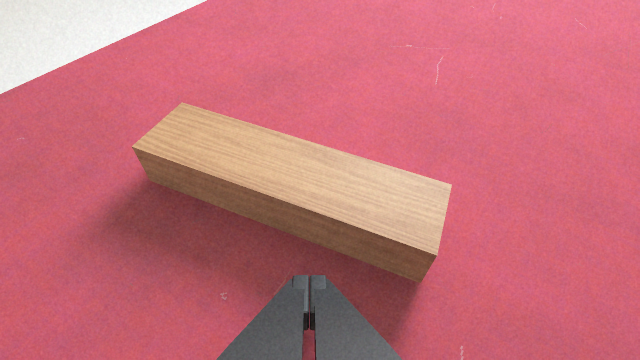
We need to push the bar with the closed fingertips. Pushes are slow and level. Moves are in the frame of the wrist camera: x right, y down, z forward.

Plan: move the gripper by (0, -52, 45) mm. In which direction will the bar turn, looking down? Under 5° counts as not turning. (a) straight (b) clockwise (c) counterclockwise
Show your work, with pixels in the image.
The push goes from (309, 283) to (311, 154).
In the image, it goes mostly up.
The center of mass is at (287, 182).
The push's line passes right of the center of mass.
Pushing up, right of the center of mass, turns it counterclockwise.
Answer: c
